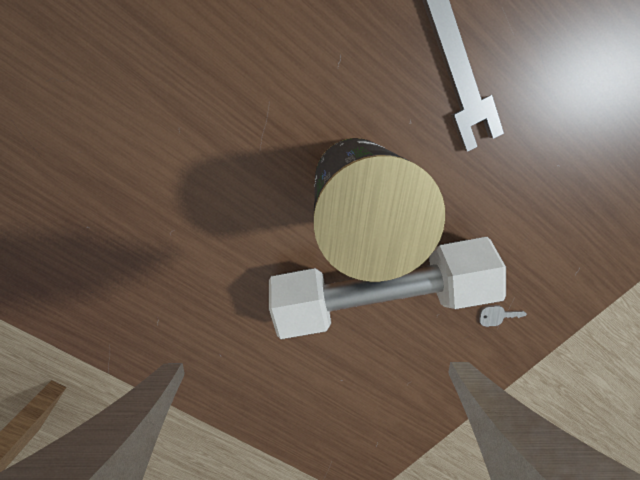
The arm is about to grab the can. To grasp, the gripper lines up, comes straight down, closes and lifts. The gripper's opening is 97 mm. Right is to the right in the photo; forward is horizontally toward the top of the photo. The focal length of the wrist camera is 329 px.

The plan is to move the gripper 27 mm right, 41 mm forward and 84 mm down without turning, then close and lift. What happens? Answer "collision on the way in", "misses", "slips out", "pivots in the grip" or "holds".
holds

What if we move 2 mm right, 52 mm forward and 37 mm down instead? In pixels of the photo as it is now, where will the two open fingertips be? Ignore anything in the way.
[204, 202] and [439, 203]

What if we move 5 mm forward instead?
[181, 356] and [451, 355]

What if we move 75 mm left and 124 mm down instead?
[143, 243] and [279, 242]

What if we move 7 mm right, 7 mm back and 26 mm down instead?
[222, 338] and [439, 338]
